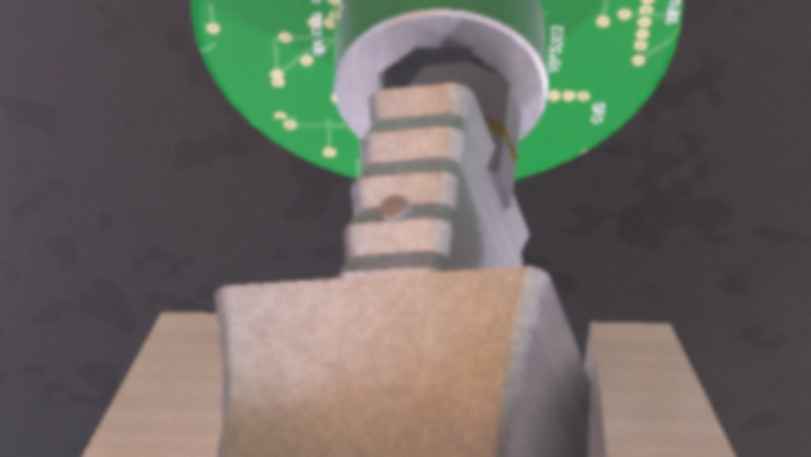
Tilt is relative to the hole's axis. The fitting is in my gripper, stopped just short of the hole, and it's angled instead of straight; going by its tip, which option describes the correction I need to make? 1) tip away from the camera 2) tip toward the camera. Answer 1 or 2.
1
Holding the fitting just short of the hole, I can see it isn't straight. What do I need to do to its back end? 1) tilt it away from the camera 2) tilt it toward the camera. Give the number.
2
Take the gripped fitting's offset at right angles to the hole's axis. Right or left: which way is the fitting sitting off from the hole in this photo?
right
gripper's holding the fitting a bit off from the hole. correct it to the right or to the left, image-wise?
to the left
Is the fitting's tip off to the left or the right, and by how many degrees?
The right, 6.1°
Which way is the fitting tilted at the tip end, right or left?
Right
